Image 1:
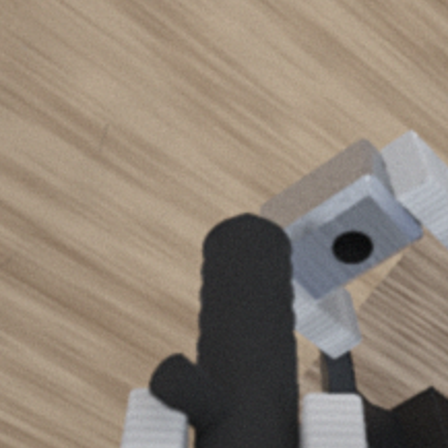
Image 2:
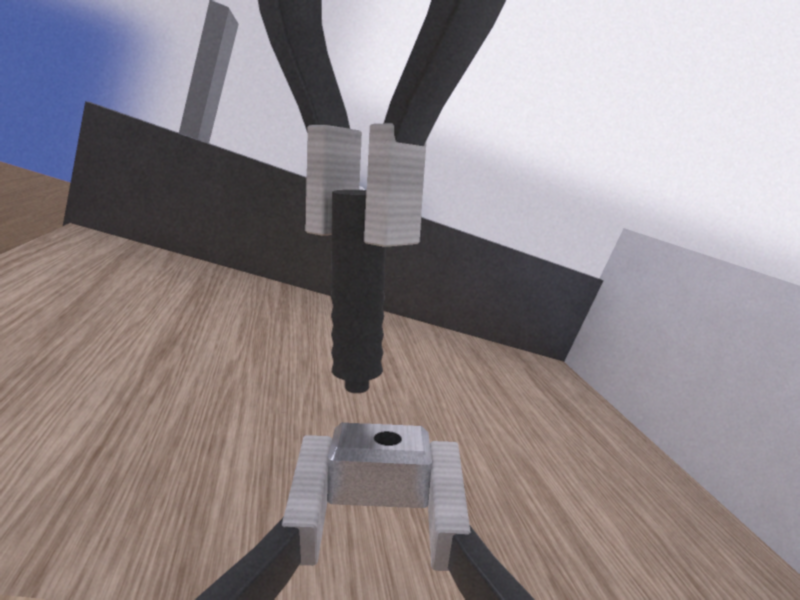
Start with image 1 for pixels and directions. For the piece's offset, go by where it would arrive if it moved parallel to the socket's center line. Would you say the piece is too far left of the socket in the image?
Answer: Yes
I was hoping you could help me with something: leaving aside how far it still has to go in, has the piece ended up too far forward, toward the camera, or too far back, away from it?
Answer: forward
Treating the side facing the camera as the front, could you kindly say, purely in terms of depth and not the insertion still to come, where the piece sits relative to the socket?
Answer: In front of it
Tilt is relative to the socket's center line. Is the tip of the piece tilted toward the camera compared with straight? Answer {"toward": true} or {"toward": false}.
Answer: {"toward": true}
